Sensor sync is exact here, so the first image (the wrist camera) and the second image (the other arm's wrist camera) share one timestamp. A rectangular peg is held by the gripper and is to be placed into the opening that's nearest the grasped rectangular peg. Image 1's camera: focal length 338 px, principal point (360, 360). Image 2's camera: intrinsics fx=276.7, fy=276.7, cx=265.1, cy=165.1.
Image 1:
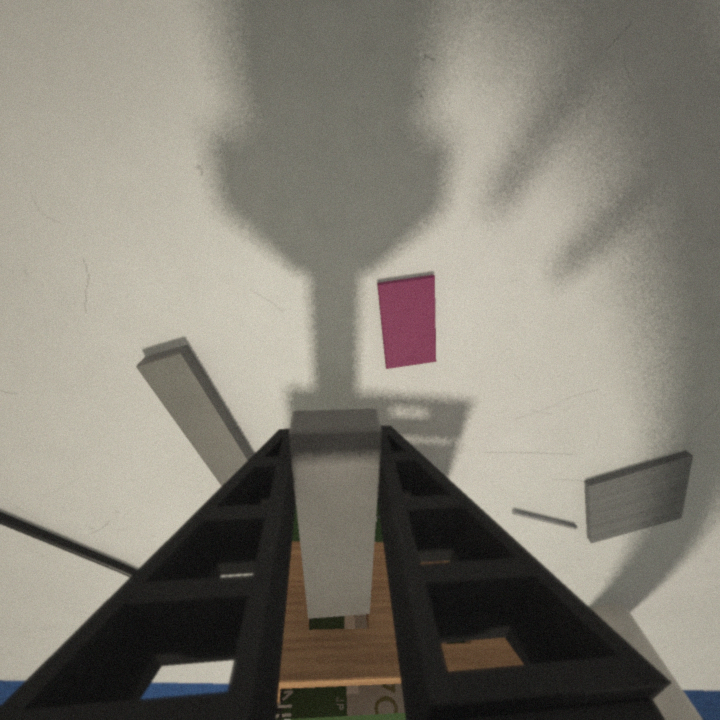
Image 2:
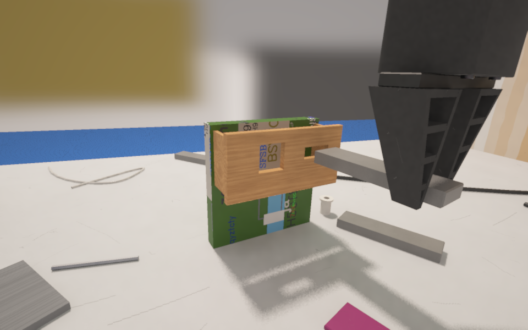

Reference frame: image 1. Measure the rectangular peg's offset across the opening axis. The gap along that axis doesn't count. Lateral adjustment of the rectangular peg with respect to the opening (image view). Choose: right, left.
Right
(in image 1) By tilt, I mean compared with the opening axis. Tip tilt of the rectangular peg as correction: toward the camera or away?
As correction, the tip should be tilted 2° toward the camera.
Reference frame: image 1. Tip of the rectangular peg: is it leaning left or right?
Right.
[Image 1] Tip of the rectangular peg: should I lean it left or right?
Left.
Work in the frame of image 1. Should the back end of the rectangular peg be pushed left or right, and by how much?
Right, 6°
